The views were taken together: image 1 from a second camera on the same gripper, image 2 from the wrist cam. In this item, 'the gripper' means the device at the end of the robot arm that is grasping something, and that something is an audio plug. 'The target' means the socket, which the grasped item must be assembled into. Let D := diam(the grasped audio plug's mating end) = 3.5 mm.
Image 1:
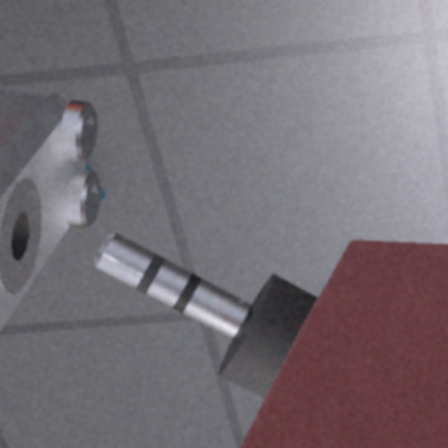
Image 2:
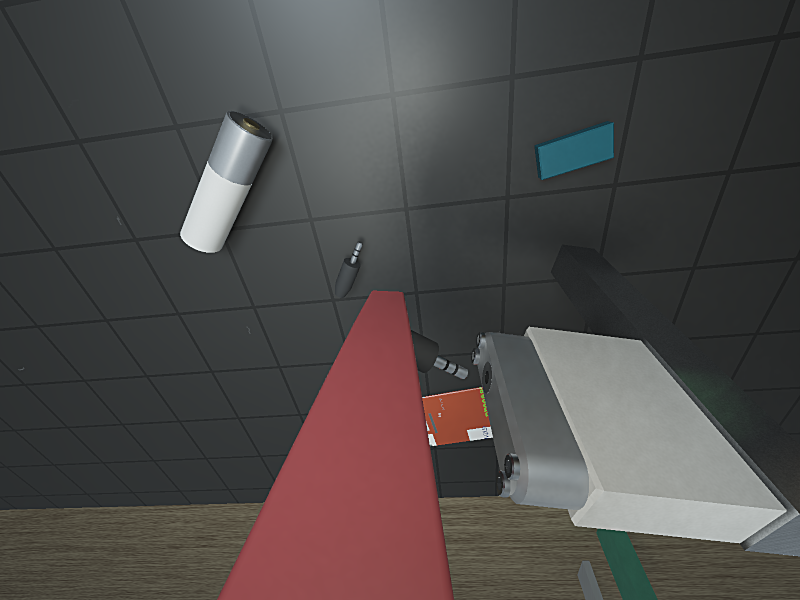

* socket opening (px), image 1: (20, 236)
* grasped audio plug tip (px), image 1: (100, 247)
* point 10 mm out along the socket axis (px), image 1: (136, 251)
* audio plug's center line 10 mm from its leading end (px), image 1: (205, 302)
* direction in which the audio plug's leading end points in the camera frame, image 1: [-0.85, -0.48, -0.22]
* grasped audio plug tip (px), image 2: (465, 374)
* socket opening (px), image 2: (486, 377)
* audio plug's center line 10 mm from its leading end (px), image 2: (440, 362)
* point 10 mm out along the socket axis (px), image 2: (456, 373)
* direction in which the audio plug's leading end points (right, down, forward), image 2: [0.85, 0.44, 0.28]
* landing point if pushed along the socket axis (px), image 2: (487, 377)
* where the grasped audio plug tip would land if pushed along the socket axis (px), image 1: (20, 236)
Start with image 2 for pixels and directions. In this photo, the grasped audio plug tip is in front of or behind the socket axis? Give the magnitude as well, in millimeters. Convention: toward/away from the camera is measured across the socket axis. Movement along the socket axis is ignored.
0.0 mm
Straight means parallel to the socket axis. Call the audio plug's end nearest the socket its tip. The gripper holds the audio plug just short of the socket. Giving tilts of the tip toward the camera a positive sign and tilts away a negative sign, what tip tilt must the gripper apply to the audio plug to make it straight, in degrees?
+19°
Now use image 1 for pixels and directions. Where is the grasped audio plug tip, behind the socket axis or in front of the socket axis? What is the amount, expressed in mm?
behind, 0.1 mm
